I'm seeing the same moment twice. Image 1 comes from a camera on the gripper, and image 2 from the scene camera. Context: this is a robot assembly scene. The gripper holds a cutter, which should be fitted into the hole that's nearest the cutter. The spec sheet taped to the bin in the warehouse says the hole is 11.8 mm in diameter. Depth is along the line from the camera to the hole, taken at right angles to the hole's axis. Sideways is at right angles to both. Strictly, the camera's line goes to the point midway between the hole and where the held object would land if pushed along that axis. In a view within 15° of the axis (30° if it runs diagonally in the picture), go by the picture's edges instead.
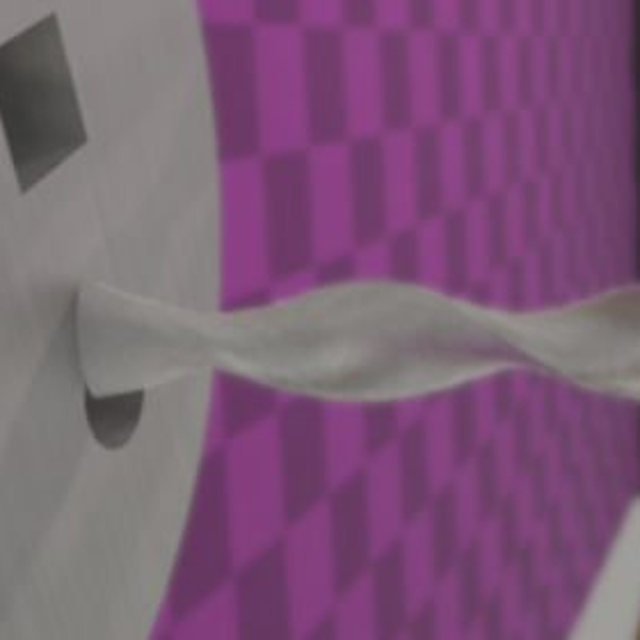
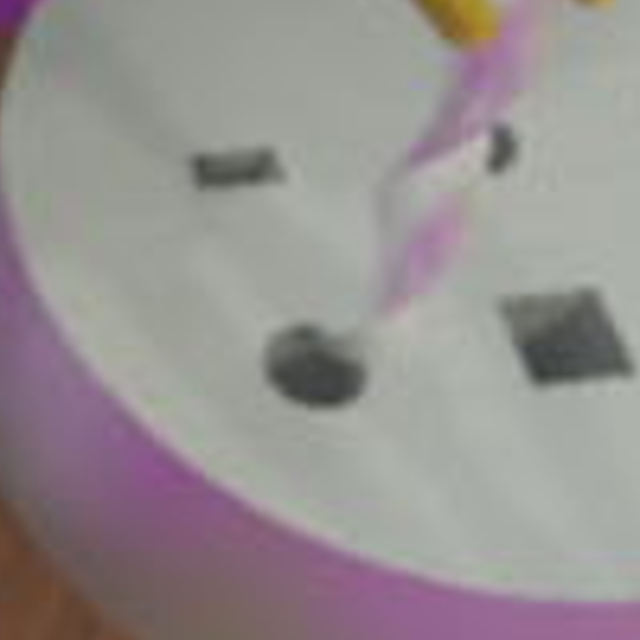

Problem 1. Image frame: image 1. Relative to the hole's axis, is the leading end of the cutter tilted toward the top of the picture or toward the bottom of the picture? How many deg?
0 degrees

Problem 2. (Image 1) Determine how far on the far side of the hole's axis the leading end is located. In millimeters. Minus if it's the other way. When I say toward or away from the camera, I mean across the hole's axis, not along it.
-5

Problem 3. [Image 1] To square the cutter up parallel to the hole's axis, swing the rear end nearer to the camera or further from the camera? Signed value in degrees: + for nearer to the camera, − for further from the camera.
1

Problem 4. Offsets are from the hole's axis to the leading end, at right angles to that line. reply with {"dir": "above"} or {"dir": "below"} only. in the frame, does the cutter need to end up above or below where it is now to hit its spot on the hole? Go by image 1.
{"dir": "below"}
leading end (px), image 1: (91, 339)
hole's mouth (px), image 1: (115, 388)
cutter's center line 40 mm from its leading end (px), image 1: (519, 340)
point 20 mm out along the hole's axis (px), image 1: (320, 388)
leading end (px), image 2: (366, 344)
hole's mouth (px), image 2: (315, 366)
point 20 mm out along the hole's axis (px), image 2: (358, 255)
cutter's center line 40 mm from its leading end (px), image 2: (458, 112)
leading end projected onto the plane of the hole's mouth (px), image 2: (365, 345)
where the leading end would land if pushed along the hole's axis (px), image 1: (89, 339)

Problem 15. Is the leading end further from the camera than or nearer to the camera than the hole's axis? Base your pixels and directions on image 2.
further

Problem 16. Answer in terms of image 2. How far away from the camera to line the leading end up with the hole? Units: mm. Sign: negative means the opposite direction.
-5

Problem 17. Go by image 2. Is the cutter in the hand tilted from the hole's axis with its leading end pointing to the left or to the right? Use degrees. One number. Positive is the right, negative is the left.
0
